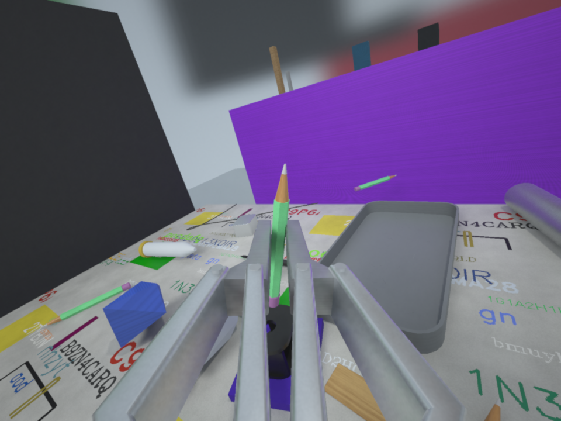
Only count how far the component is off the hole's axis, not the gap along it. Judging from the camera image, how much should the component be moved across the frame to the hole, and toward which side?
7.8 mm toward the left
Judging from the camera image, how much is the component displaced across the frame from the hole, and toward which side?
7.8 mm toward the right
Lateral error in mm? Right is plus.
7.8 mm
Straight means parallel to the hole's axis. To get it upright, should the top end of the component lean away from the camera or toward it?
away
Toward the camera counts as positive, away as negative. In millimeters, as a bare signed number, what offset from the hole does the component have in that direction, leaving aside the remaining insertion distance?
2.6
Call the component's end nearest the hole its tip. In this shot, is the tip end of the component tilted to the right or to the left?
It's tilted to the left.
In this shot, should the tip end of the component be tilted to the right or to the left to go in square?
It should be tilted to the right.
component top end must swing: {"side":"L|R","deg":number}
{"side":"L","deg":15}
